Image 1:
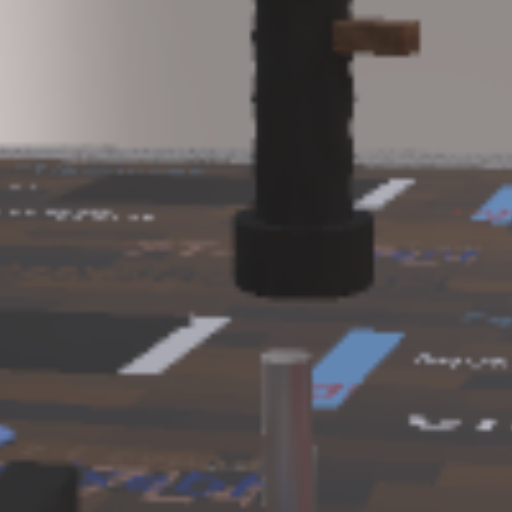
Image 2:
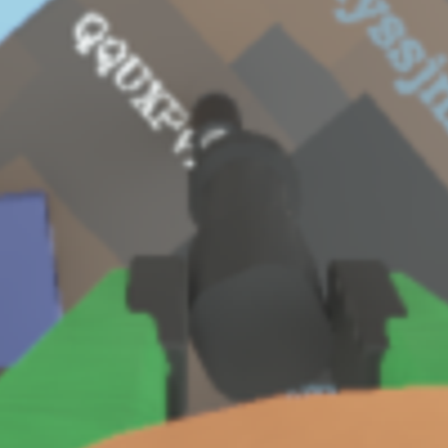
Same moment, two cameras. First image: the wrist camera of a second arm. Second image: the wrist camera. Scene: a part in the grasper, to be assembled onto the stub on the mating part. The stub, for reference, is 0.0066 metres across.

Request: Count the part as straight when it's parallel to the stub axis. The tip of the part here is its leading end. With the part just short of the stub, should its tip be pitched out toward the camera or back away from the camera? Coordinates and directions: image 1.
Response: Out toward the camera
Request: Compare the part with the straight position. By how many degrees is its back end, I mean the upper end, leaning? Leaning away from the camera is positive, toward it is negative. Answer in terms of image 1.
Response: -2°
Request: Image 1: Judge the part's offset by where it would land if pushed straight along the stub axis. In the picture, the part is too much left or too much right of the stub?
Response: Too much right
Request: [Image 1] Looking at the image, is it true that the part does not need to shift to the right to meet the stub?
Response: Yes
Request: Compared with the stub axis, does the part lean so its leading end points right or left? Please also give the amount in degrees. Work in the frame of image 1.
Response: Left, 1°
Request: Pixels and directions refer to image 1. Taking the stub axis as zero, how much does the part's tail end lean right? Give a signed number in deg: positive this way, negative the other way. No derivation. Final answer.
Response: 1
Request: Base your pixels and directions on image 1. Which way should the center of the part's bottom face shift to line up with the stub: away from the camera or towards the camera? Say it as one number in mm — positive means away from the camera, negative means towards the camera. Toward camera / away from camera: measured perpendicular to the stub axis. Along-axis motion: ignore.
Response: -2.1
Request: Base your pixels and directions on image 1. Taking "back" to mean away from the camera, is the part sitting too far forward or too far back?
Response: too far back
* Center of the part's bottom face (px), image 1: [303, 283]
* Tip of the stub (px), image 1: [285, 356]
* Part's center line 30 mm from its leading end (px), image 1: [303, 52]
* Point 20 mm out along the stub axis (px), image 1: [281, 203]
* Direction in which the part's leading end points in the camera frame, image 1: [-0.01, 0.97, 0.26]
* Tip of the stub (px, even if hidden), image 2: [221, 174]
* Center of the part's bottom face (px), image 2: [242, 183]
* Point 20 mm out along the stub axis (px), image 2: [223, 200]
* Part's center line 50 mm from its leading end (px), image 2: [254, 281]
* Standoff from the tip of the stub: 9.1 mm
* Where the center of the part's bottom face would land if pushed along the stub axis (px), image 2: [241, 172]
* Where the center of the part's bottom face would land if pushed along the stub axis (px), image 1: [305, 351]
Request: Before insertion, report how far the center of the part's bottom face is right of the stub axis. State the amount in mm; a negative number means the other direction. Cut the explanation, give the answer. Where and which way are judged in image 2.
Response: 3.3
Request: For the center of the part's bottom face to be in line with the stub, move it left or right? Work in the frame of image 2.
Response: Left
